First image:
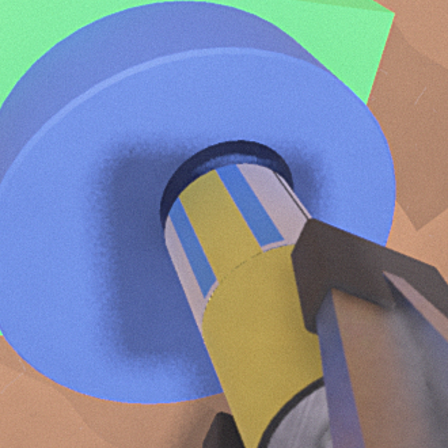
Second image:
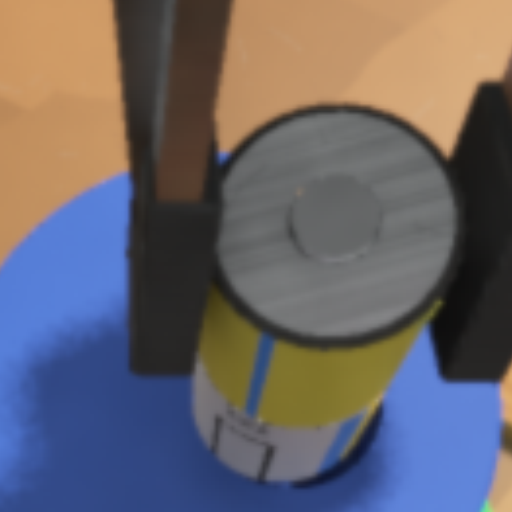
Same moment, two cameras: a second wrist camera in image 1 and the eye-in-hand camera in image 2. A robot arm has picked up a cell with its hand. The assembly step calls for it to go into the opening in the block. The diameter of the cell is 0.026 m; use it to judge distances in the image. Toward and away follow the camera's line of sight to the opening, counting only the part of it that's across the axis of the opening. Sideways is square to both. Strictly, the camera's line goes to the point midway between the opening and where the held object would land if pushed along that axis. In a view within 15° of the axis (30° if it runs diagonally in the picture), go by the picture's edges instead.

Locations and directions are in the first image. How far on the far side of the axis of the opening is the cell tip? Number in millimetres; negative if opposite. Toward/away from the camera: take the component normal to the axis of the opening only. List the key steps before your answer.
The first image: tip at (230, 222), opening at (228, 202)
The second image: tip at (279, 397), opening at (292, 402)
Let g be the gap along the axis, d the offset away from the first image's camera, and s the offset to the right in the first image
s ≈ -1.4 mm
In the first image it looks 3.5 mm out along the axis: 0.61 g + 0.79 d + 0.01 s = 3.5
In the second image it looks 0.2 mm out along the axis: 0.35 g - 0.87 d - 0.35 s = 0.2
Solving: g = 3.5 mm, d = 1.7 mm
So: 1.7
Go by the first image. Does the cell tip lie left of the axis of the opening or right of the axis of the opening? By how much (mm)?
1.4 mm left
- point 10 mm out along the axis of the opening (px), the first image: (245, 231)
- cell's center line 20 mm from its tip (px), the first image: (268, 289)
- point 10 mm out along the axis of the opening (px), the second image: (300, 378)
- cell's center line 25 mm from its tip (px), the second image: (301, 327)
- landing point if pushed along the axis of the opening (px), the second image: (277, 405)
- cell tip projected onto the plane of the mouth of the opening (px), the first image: (225, 212)
